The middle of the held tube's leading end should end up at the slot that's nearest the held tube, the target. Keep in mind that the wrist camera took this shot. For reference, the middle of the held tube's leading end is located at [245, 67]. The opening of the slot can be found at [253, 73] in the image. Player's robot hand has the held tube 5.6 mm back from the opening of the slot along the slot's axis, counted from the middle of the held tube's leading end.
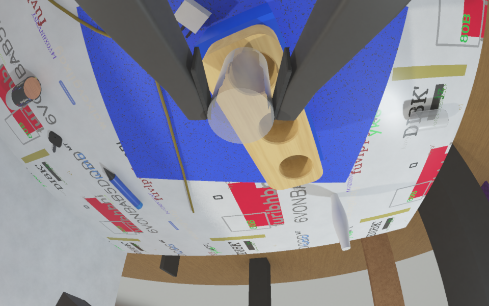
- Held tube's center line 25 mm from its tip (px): [243, 86]
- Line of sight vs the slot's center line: 24.7 deg
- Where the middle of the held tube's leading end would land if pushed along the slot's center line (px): [245, 63]
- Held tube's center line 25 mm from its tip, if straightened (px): [243, 87]
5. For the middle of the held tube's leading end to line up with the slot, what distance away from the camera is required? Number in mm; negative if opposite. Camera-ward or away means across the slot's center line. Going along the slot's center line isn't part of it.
6.6
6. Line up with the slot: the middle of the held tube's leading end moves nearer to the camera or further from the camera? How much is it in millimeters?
6.6 mm further
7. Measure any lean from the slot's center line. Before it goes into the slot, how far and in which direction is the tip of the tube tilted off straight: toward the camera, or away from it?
1.8° away from the camera
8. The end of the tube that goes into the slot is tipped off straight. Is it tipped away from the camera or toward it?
away
